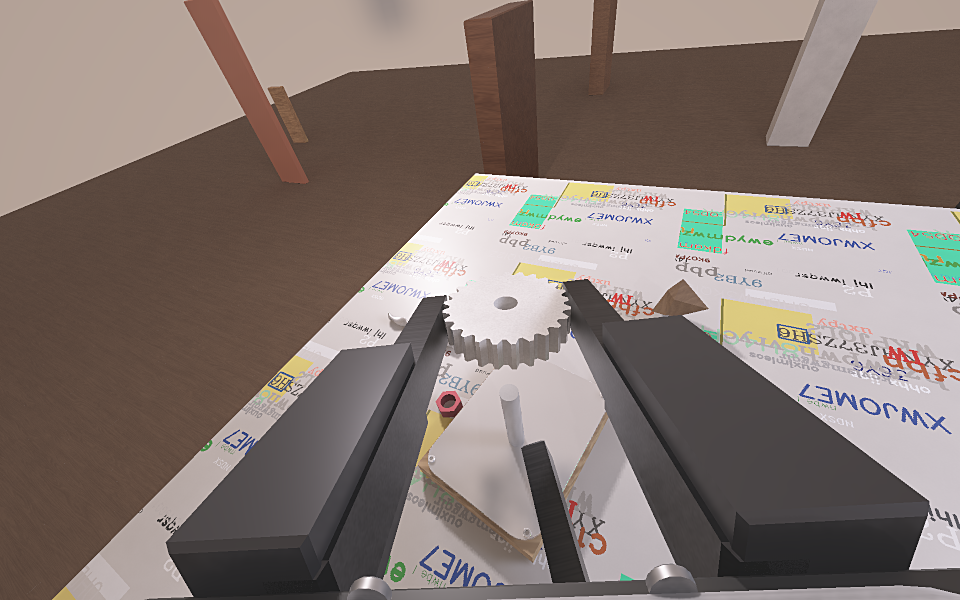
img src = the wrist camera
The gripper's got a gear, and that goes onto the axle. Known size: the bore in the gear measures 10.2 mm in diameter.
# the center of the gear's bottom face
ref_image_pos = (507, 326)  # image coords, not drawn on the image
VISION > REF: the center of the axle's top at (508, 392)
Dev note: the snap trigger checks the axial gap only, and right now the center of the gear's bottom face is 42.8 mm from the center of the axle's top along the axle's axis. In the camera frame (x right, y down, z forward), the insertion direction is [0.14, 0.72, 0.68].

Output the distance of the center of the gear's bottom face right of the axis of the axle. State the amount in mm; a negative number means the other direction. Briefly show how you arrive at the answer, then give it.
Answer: Bottom at (507, 326), axle at (508, 392)
Gap along the axis ≈ 42.8 mm
Pushed straight on, it lands at (514, 381)
Its miss has a component of 7.3 px right
Scale that way ≈ 1.94 px/mm
Offset = 7.3 / 1.94 = 3.8 mm
Answer: 3.8
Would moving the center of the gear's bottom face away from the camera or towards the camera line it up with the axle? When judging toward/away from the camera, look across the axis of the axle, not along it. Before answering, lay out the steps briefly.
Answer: Bottom at (507, 326), axle at (508, 392)
Gap along the axis ≈ 42.8 mm
Pushed straight on, it lands at (514, 381)
Its miss has a component of 10.3 px away from the camera
Scale that way ≈ 1.68 px/mm
Offset = 10.3 / 1.68 = 6.1 mm
Answer: towards
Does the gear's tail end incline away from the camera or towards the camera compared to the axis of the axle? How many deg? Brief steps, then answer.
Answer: If it were straight, the gear would be seen about 42° from end-on
It's seen about 52° from end-on
Its tail end leans 52 - 42 = 10° away from the camera, so its bottom points towards the camera
Answer: 10° away
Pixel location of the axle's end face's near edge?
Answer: (510, 401)
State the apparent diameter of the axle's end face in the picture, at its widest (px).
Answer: 20
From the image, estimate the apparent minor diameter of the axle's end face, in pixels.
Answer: 17
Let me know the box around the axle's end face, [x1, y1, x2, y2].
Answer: [499, 383, 518, 401]
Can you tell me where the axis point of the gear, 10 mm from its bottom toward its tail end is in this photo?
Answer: (506, 307)
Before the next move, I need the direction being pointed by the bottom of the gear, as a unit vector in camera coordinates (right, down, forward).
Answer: [0.09, 0.83, 0.54]
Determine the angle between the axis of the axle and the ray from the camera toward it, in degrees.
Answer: 32
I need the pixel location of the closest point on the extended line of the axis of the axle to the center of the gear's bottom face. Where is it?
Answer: (500, 338)
